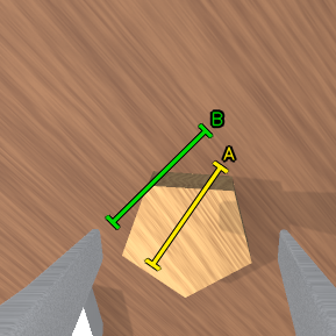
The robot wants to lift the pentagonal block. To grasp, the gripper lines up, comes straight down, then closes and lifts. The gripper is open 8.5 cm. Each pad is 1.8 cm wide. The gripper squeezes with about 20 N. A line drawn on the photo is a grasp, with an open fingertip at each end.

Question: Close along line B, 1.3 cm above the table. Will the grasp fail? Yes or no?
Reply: Yes
